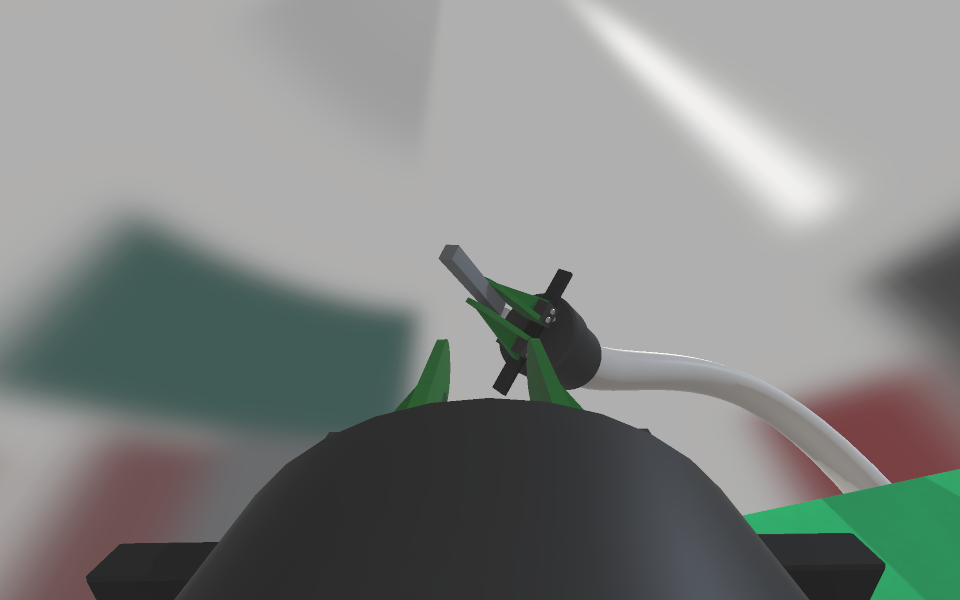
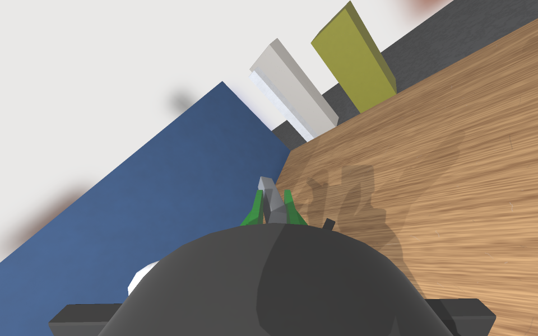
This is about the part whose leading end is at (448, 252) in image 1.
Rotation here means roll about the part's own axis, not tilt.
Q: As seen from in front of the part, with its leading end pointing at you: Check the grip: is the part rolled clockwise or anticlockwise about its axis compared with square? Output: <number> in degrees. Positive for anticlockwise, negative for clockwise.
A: 15

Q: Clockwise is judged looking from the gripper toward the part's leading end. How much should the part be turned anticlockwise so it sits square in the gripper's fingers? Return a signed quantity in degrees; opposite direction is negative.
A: 15

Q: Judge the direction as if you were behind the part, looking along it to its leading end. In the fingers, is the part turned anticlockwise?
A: No
